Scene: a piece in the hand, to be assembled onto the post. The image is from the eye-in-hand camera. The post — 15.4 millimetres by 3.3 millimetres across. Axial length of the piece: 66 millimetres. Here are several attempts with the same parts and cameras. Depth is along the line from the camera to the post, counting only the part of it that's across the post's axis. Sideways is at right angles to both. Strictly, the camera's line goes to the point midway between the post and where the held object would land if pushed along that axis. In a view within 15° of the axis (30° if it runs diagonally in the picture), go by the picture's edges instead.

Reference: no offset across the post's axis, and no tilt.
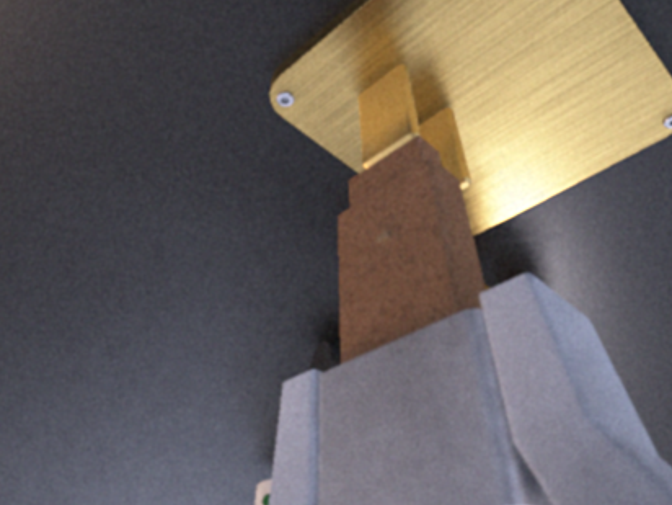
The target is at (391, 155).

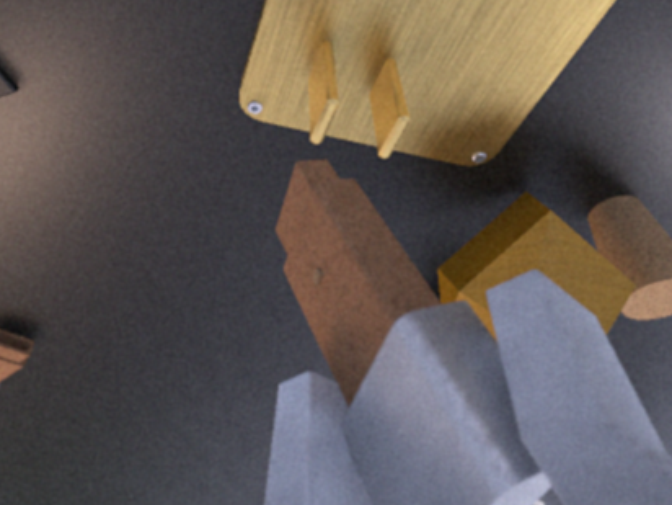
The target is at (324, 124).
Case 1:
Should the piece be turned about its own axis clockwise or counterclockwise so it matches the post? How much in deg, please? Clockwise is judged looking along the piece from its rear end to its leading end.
Clockwise, 1°
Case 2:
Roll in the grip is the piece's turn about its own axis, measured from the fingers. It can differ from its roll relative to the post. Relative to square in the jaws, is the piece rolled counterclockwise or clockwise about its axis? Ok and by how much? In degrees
Counterclockwise, 25°
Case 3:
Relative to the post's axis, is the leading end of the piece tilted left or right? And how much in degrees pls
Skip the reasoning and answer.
Left, 22°
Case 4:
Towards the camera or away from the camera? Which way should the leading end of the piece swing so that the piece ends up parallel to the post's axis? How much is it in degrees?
Towards, 3°

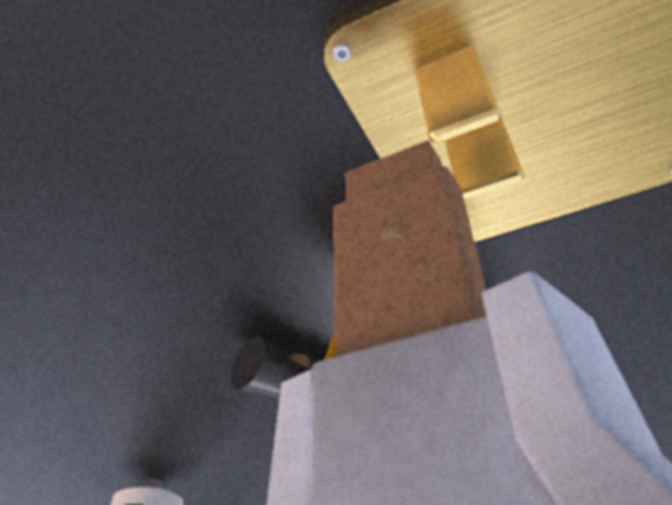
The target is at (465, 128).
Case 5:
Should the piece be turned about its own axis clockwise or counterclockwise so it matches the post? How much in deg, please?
Clockwise, 3°
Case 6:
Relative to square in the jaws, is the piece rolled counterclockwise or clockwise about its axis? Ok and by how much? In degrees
Clockwise, 14°
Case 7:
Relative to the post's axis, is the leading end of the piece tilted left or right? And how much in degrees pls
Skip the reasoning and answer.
Right, 1°
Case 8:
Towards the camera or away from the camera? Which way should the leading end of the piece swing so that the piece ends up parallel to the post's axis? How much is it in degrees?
Away, 3°

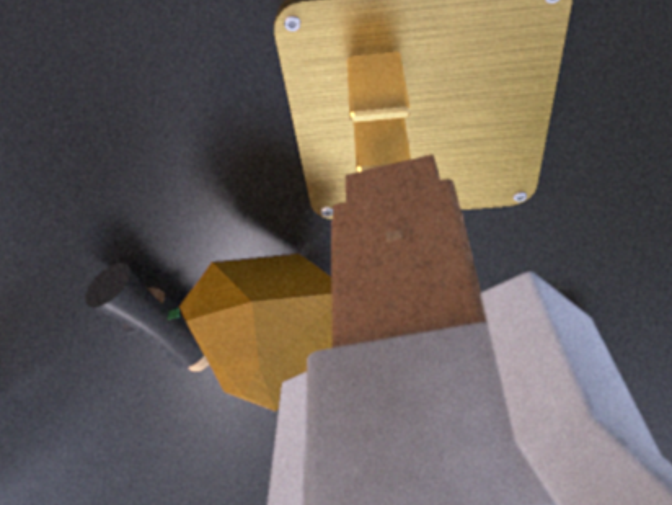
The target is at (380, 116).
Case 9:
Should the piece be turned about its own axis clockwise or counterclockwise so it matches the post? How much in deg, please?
Clockwise, 12°
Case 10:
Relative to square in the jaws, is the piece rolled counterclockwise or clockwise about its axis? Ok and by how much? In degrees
Clockwise, 26°
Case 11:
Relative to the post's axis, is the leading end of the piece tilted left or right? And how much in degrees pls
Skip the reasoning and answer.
0°
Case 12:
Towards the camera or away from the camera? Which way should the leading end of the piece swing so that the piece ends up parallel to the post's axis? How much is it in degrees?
Towards, 3°

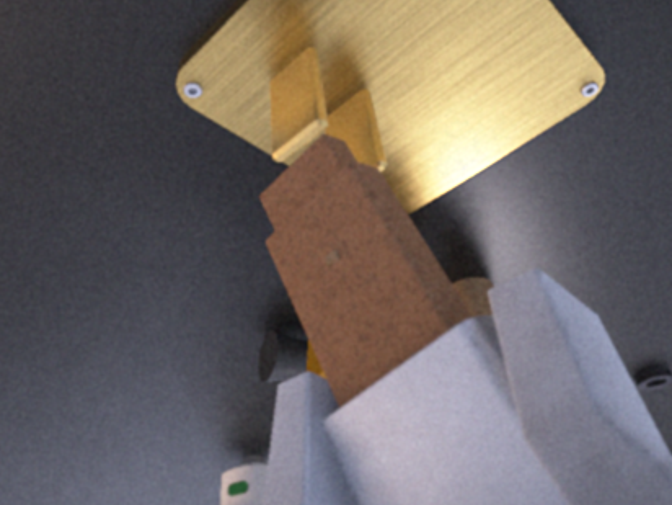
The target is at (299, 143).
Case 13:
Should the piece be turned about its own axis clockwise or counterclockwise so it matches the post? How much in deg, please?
0°
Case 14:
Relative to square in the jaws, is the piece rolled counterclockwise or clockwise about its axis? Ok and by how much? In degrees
Clockwise, 2°
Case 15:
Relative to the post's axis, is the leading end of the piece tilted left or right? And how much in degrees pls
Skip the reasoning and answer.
Left, 20°
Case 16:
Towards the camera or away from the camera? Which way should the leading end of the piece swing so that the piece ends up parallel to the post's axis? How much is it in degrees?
Away, 9°

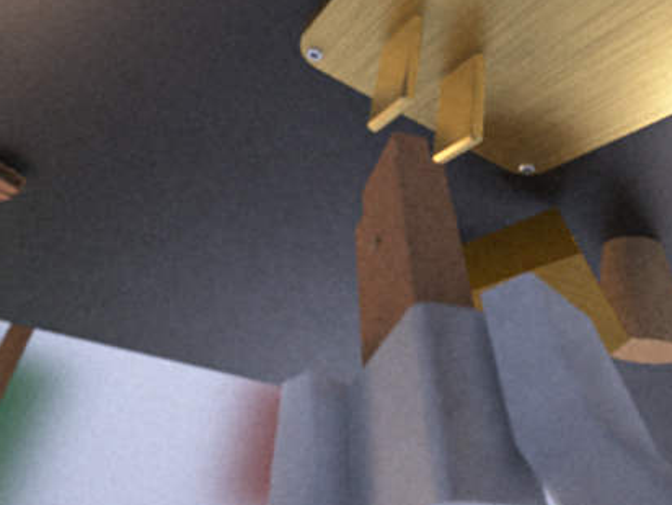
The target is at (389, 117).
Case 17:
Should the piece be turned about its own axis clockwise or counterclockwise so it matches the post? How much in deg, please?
Clockwise, 14°
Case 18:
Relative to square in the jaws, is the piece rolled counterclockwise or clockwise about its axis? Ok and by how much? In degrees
Counterclockwise, 29°
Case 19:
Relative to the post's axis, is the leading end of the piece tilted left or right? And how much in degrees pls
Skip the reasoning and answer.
Left, 11°
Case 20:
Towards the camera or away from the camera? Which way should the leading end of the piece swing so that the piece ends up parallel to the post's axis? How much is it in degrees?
Towards, 13°

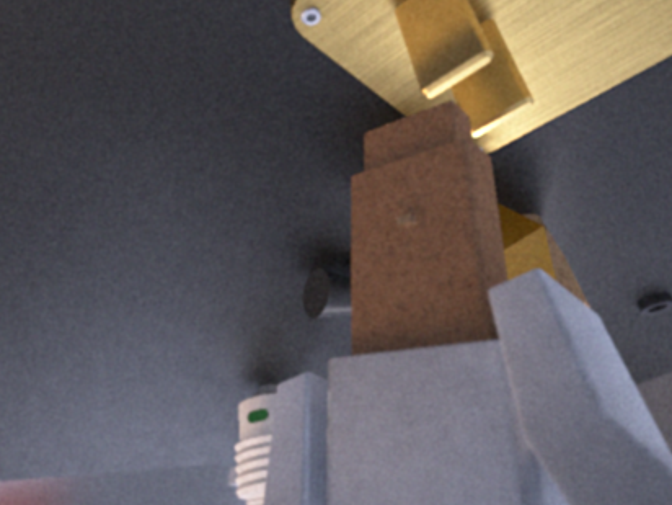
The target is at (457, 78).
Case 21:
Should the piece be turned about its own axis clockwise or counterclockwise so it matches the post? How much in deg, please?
Counterclockwise, 1°
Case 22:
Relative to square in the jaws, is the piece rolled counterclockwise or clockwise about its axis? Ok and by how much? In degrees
Clockwise, 4°
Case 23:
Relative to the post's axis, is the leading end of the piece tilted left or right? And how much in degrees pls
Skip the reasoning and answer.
Right, 11°
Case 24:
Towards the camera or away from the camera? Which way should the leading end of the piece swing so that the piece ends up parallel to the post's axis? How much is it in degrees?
Away, 3°

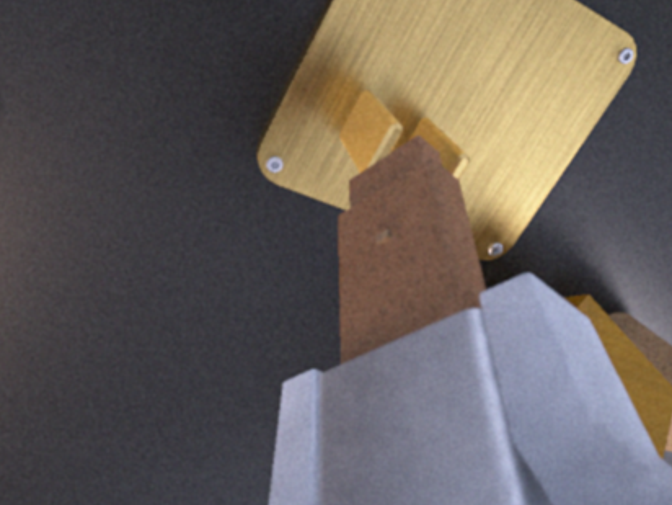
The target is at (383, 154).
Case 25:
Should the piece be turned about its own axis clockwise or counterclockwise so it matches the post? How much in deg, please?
Counterclockwise, 16°
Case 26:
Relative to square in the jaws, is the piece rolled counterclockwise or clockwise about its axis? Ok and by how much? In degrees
0°
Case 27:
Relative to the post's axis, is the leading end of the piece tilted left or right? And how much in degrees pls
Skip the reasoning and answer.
Right, 11°
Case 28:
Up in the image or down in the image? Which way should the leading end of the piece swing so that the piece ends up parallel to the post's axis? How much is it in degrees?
Down, 20°
